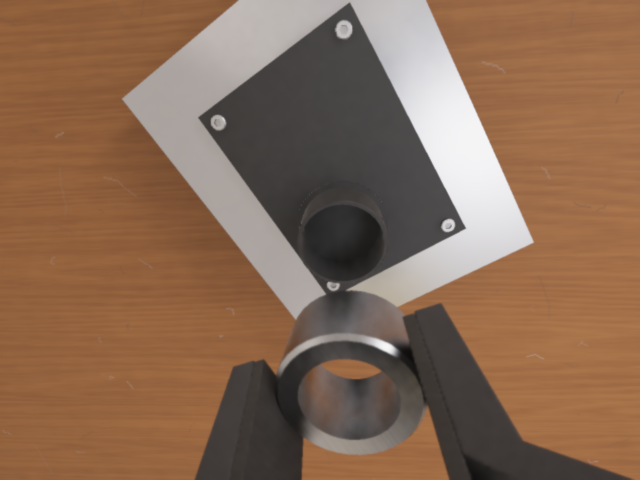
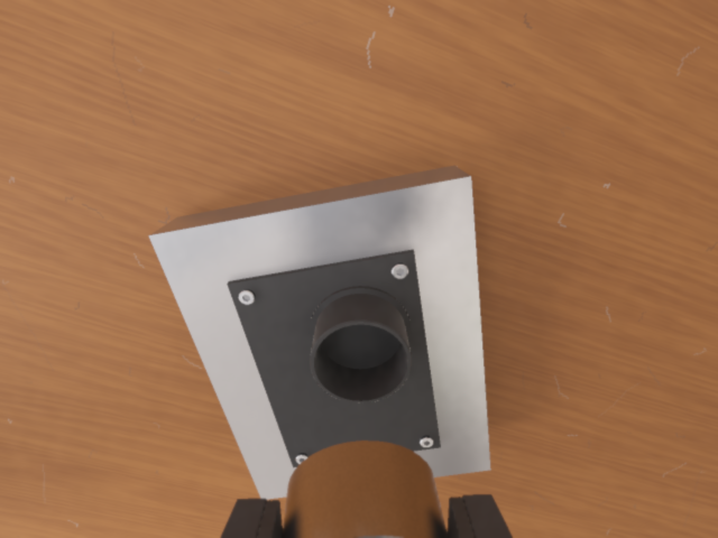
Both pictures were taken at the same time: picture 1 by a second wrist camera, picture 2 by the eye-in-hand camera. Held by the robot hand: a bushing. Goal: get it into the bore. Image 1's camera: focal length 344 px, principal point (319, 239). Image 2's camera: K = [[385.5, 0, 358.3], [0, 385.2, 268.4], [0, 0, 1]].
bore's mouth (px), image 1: (342, 244)
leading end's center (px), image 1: (352, 345)
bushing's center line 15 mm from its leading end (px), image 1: (348, 396)
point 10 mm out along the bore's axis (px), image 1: (342, 257)
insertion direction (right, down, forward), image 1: [0.06, -0.40, 0.92]
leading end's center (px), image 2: (361, 489)
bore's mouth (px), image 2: (360, 364)
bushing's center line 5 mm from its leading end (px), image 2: (363, 516)
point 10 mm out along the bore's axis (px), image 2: (361, 387)
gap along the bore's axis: 45 mm
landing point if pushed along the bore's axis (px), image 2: (359, 350)
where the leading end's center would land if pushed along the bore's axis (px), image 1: (348, 257)
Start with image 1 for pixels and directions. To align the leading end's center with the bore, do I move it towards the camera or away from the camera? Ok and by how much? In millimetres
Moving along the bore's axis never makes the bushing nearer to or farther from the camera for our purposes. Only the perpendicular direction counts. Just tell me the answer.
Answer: towards, 5 mm
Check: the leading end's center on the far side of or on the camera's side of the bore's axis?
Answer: far side
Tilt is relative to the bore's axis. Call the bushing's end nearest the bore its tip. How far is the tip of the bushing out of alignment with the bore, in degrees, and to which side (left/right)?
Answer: 4.1 degrees, right
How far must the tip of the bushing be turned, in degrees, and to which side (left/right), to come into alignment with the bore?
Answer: 4.1 degrees, left
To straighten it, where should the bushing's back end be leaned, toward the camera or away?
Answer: It should be leaned away from the camera.
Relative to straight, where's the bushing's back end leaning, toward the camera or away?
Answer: It's leaning toward the camera.
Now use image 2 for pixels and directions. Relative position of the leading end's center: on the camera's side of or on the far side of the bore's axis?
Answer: camera's side
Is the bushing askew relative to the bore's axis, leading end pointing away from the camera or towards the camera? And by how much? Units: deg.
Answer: towards, 4.7°
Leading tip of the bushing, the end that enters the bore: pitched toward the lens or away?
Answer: Toward the lens
